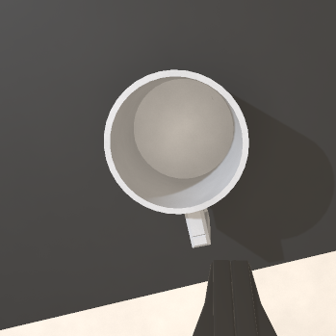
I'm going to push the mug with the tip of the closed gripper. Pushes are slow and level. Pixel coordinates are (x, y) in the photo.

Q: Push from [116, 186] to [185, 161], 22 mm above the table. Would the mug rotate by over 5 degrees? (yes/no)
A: yes
